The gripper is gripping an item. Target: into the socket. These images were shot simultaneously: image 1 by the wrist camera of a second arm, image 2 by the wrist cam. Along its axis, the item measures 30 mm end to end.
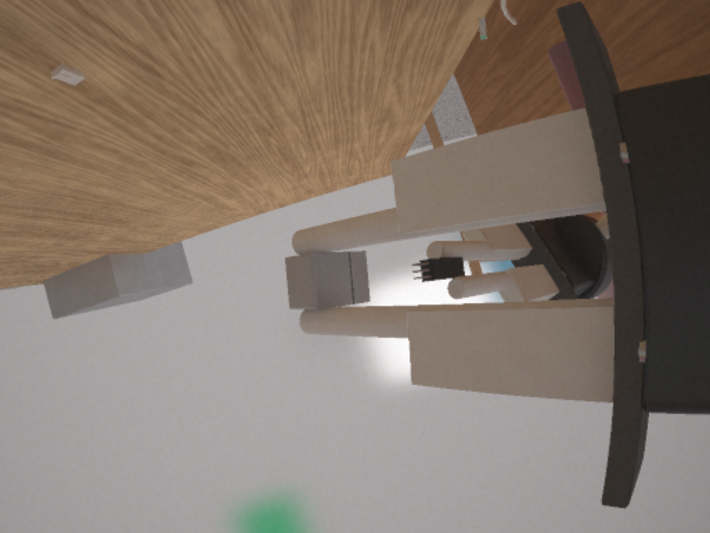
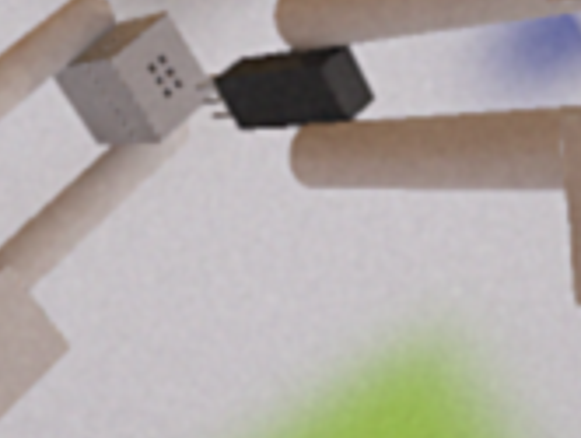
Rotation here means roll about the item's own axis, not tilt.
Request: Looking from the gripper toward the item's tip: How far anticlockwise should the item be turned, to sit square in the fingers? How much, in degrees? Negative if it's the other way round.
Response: -28
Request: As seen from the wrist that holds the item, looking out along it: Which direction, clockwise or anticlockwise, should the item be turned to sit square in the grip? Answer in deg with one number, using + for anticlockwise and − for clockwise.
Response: -28
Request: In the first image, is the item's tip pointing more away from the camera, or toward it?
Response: toward
